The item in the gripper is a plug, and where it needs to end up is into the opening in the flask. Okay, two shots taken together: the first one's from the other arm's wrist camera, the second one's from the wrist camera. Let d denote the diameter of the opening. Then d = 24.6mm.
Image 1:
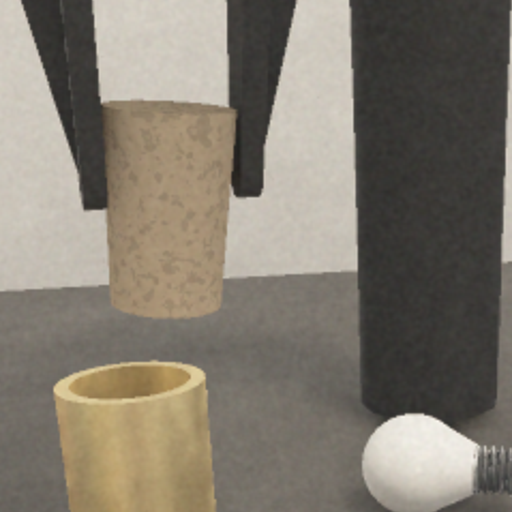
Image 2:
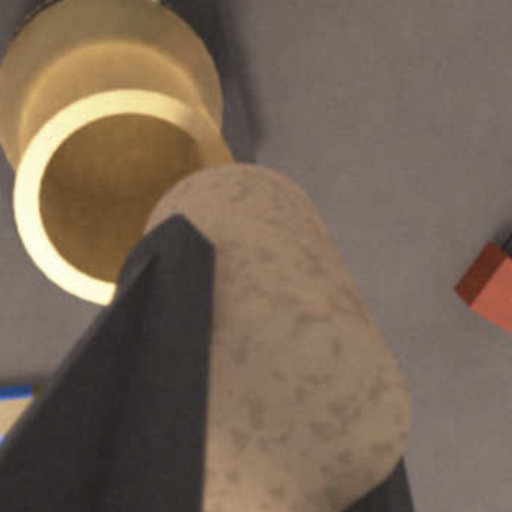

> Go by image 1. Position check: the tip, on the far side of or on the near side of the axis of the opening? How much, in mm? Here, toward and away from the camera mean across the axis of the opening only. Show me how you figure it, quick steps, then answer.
Image 1: tip at [166, 301], opening at [129, 381]
Image 2: tip at [233, 246], opening at [129, 201]
Let g be the gap along the axis, d the offset away from image 1's camera, and s the offset to the right in image 1
s ≈ 8.9 mm
In image 1 it looks 15.5 mm out along the axis: 0.96 g + 0.26 d - 0.01 s = 15.5
In image 2 it looks 11.6 mm across the axis (right is positive): 0.9 d + 0.43 s = 11.6
Solving: g = 13.9 mm, d = 8.6 mm
=> far side, 8.6 mm

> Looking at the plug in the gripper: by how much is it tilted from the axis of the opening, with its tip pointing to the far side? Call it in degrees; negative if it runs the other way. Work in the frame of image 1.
6
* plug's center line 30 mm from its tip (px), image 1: [168, 151]
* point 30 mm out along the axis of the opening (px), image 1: [113, 230]
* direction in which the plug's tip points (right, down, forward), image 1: [-0.05, 0.91, 0.42]
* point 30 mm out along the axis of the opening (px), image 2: [145, 280]
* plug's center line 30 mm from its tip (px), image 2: [268, 381]
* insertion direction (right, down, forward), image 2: [-0.13, -0.32, 0.94]
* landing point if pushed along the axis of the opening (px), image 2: [218, 213]
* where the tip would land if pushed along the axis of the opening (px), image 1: [172, 366]
